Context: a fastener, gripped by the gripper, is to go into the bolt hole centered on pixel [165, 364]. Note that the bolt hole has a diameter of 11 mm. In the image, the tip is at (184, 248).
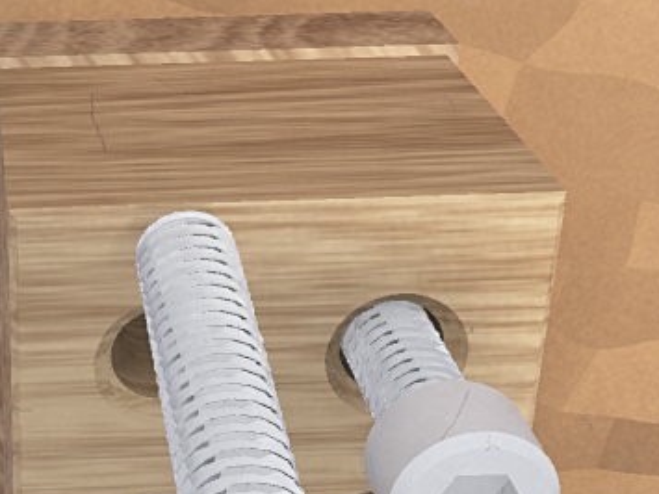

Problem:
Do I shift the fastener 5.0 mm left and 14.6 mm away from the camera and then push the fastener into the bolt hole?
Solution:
Not yet. Tilt the fastener's tail end 2.7° right and 9.9° towards the camera, pivoting on its tip. Then make that move, and guide it straight in.
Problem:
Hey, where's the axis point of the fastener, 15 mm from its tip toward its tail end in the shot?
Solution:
(207, 352)
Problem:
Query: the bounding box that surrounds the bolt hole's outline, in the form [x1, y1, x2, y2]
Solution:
[113, 318, 218, 408]
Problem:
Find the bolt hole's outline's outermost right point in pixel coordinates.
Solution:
(216, 350)
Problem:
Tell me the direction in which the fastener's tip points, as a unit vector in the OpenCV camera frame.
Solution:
[-0.04, -0.56, 0.83]
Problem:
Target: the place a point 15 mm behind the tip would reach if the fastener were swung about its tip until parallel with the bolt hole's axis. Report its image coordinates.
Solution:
(209, 327)
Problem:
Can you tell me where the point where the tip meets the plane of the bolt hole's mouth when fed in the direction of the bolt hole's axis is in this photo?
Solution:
(179, 232)
